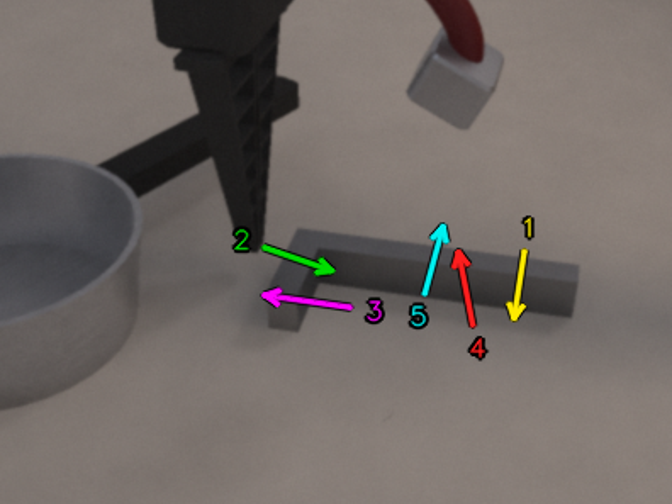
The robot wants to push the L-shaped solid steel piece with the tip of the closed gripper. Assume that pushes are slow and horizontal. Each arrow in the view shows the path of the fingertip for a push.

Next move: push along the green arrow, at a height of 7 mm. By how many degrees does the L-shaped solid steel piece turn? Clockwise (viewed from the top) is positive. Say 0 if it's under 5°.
0
